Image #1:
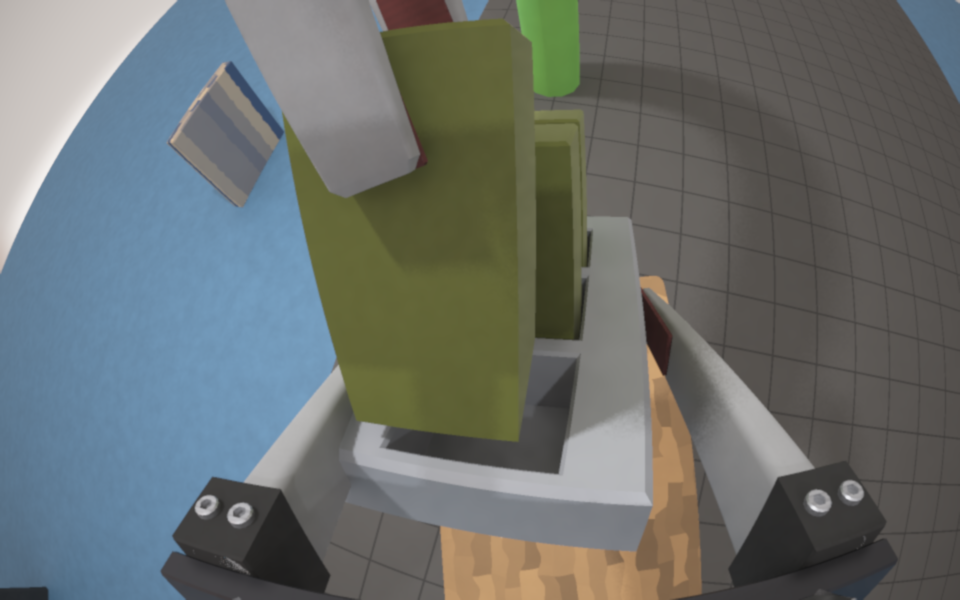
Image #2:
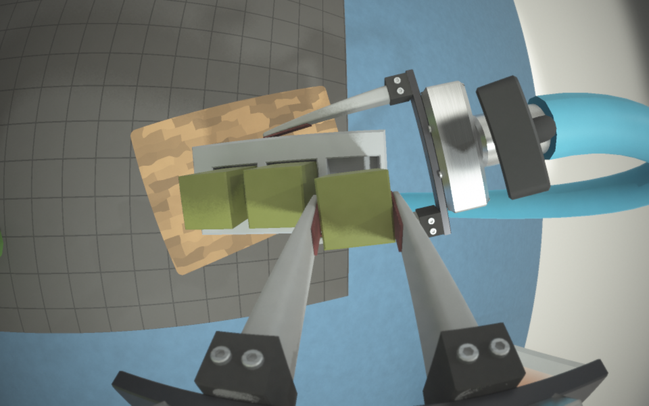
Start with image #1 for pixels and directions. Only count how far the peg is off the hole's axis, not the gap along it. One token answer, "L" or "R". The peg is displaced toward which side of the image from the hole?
L
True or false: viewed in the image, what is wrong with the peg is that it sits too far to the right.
False
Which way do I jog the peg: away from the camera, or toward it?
toward
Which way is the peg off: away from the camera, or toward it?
away
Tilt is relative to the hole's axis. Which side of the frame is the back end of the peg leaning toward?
Right
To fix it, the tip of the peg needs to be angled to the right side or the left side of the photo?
It needs to be angled to the right side.
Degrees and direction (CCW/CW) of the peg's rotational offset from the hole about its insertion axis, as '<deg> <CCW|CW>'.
4.3 CCW
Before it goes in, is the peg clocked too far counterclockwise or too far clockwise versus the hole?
counterclockwise
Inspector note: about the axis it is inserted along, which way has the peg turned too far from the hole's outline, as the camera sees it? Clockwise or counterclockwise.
counterclockwise
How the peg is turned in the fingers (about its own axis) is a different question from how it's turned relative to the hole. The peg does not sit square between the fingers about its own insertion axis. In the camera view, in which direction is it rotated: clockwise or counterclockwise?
Counterclockwise
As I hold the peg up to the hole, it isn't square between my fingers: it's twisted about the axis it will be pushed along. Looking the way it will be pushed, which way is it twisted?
Counterclockwise
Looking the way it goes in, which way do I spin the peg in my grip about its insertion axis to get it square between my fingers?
Clockwise
